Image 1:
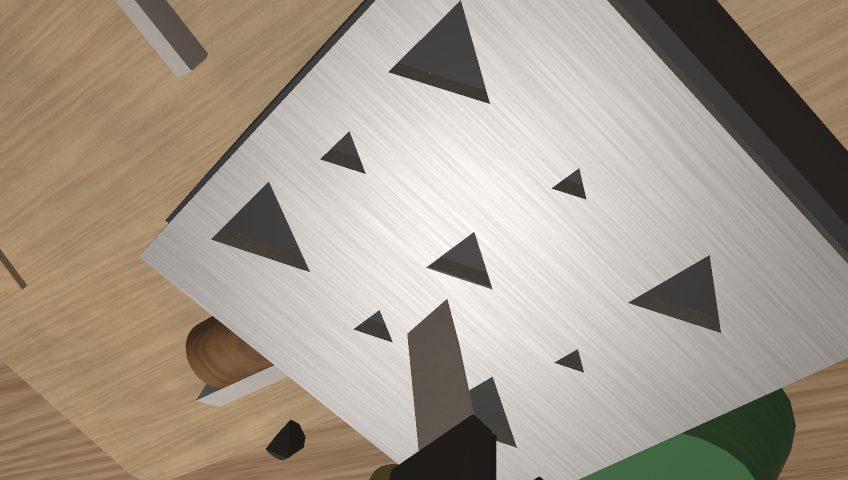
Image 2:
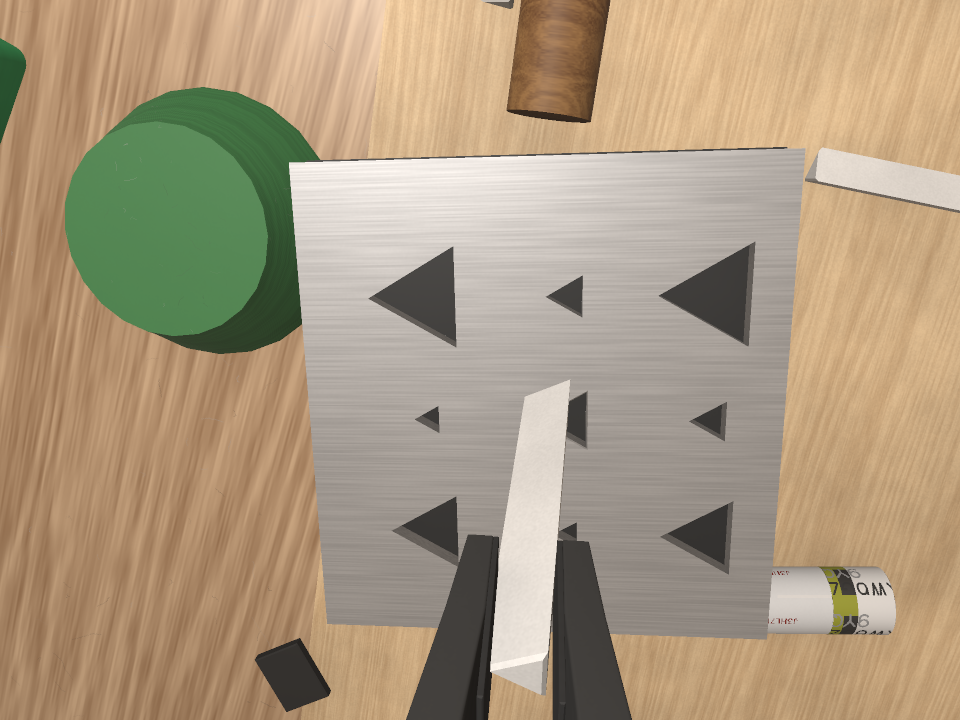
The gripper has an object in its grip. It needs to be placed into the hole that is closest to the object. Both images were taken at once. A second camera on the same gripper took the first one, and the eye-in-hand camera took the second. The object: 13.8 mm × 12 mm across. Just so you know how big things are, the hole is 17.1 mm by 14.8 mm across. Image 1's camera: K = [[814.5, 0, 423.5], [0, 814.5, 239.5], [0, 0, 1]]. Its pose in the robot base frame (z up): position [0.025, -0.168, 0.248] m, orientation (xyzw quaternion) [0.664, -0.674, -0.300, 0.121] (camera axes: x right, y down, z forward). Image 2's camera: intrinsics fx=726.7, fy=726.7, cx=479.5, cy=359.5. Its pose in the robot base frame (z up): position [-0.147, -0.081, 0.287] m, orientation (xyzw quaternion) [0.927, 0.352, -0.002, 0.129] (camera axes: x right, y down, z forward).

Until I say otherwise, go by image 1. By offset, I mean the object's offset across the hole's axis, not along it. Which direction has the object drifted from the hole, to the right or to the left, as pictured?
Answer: It has drifted to the left.
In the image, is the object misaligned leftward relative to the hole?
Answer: Yes
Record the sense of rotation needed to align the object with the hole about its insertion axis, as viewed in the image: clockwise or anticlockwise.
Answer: anticlockwise
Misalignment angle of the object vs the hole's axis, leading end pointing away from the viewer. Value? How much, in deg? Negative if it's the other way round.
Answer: 17
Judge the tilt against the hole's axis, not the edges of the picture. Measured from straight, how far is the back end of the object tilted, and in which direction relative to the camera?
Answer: 17°, toward the camera
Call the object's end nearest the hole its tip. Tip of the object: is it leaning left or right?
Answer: Left.
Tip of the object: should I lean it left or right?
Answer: Right.
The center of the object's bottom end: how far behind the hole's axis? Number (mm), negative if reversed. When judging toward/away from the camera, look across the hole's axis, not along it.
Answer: 11.6
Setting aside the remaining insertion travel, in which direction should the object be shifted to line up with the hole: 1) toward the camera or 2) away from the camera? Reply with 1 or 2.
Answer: 1
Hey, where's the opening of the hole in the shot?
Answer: (464, 263)
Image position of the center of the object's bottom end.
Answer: (437, 324)
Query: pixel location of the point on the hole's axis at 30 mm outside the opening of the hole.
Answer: (438, 341)
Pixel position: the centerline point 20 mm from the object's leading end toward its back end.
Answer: (445, 366)
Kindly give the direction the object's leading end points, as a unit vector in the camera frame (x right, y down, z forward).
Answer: [-0.07, -0.39, 0.92]
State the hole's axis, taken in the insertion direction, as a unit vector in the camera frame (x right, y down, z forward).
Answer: [0.23, -0.57, 0.79]
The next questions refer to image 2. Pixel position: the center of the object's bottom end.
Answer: (554, 397)
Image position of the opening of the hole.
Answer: (569, 420)
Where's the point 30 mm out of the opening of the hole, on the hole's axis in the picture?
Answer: (572, 458)
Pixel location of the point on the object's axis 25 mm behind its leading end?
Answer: (547, 459)
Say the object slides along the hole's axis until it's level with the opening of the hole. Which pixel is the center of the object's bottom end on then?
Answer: (554, 384)
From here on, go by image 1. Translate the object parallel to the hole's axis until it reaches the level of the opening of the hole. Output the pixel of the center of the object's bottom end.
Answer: (448, 294)
